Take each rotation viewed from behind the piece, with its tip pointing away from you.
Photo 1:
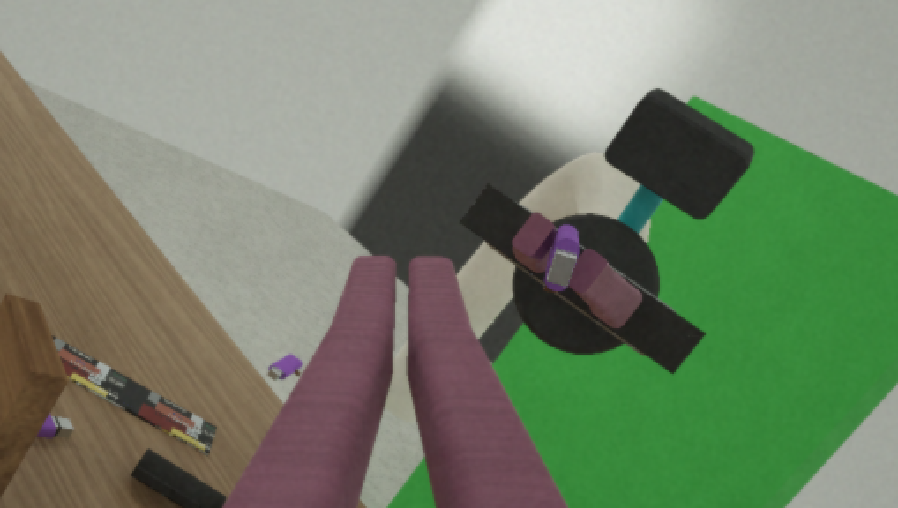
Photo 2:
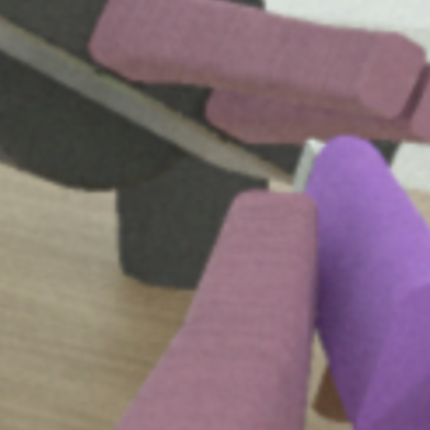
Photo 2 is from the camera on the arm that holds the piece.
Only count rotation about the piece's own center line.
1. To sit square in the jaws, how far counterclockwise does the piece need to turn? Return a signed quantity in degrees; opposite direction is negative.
+18
